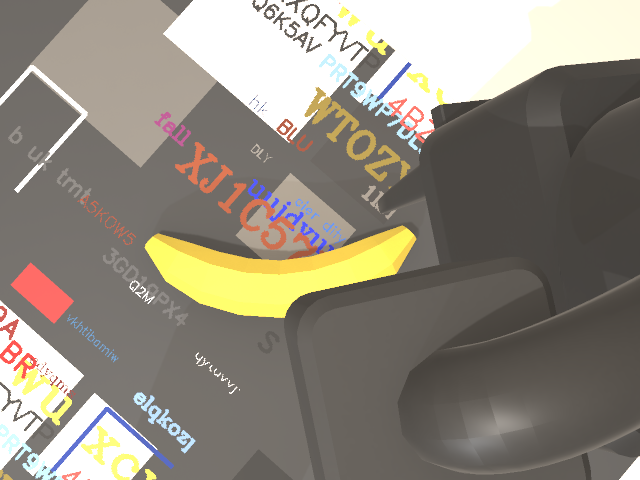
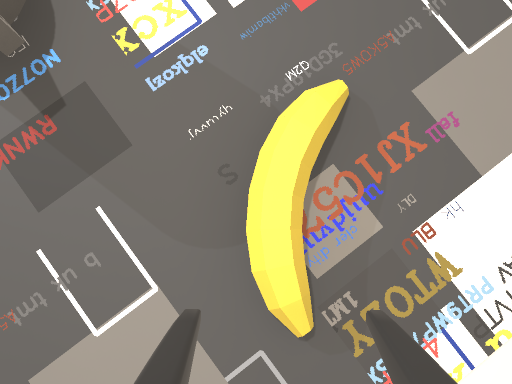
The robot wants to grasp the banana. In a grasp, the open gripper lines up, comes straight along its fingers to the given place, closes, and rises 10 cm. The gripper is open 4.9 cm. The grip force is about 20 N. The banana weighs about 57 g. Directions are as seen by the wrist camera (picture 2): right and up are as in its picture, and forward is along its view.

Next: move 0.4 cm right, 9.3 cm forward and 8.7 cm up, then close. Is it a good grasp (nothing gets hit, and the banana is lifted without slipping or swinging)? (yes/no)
no
